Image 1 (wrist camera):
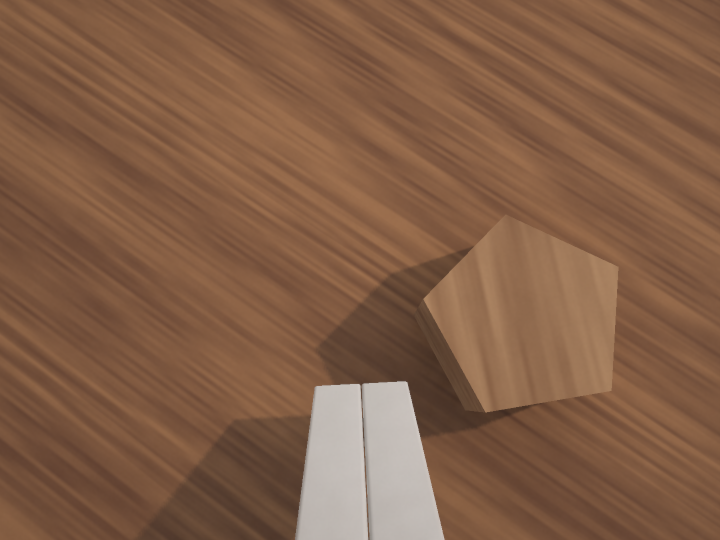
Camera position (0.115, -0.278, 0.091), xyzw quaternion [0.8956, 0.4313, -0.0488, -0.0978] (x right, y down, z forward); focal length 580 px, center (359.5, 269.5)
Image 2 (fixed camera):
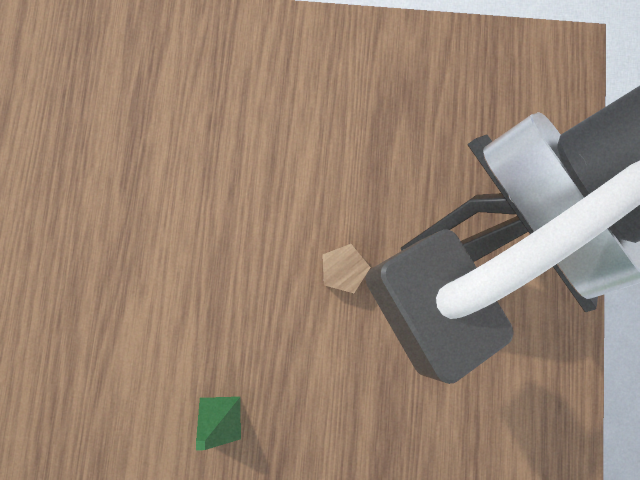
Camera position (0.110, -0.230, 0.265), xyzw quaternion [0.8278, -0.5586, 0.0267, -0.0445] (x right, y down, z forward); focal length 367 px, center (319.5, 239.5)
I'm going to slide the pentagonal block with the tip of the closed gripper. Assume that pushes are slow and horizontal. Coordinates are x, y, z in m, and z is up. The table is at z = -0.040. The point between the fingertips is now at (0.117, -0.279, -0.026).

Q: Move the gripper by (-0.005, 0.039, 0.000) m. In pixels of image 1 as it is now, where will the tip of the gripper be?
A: (494, 264)

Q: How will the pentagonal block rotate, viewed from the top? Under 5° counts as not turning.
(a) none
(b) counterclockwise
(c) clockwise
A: c
